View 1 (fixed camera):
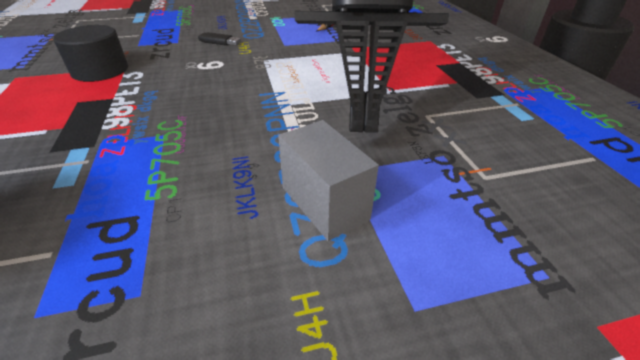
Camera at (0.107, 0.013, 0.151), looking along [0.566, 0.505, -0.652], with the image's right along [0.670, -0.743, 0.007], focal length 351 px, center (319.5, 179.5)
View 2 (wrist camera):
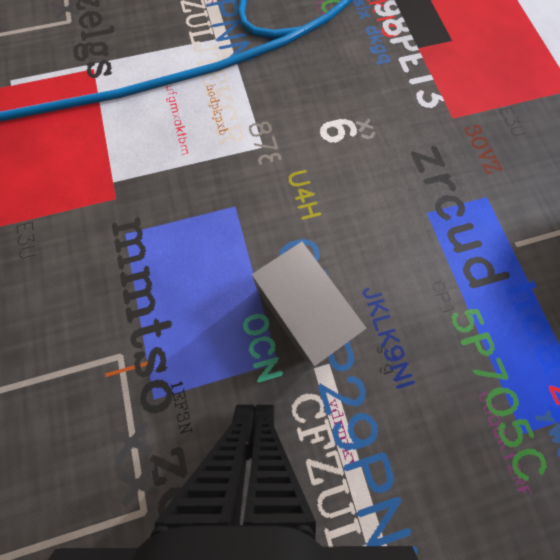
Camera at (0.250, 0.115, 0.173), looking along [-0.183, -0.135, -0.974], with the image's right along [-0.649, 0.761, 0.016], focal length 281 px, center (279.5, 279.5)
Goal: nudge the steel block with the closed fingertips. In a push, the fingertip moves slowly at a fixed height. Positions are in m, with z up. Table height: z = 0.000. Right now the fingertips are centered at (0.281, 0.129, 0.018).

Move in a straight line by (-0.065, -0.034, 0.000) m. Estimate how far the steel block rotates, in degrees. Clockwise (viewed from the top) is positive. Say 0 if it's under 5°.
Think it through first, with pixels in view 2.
The push goes from (255, 411) to (285, 275).
In view 2, it goes mostly up.
The center of mass is at (303, 306).
The push's line passes left of the center of mass.
Pushing up, left of the center of mass, turns it clockwise.
Answer: 27

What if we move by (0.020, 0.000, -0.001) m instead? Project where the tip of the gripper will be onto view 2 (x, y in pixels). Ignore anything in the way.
(228, 444)
